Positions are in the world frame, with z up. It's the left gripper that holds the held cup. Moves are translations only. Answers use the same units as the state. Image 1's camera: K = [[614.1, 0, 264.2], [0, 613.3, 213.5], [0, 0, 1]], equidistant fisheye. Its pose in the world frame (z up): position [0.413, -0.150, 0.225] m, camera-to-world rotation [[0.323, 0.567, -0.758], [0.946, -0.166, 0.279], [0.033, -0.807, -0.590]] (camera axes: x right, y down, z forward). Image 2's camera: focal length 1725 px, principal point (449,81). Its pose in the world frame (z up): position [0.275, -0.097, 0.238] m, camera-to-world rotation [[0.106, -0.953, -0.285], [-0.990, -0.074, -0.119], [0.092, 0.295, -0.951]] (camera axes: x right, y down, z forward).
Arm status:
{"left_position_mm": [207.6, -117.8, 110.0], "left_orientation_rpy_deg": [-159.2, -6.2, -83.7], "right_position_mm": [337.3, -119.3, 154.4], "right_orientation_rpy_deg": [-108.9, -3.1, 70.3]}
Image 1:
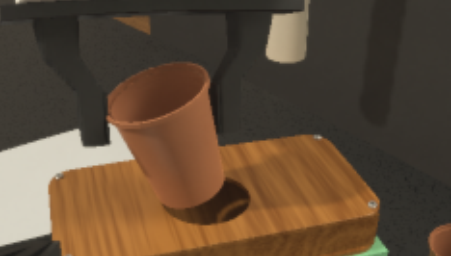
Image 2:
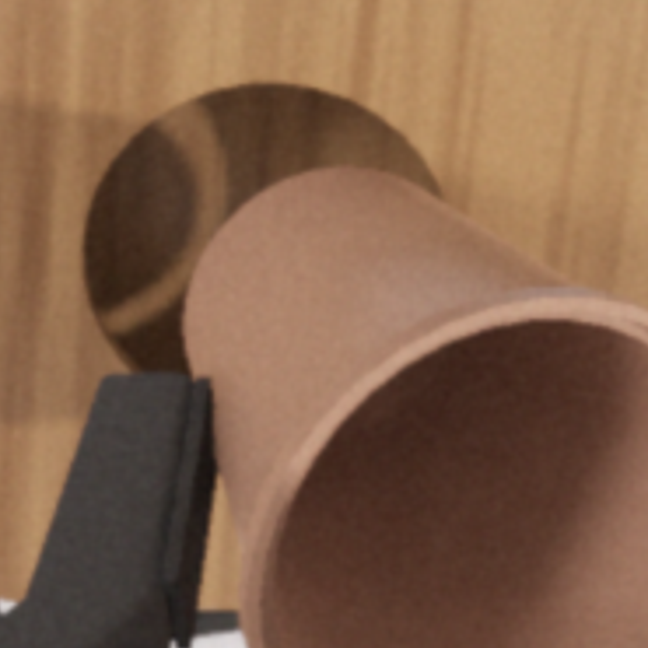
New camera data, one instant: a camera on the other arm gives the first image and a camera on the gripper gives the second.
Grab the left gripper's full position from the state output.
[207.6, -117.8, 110.0]
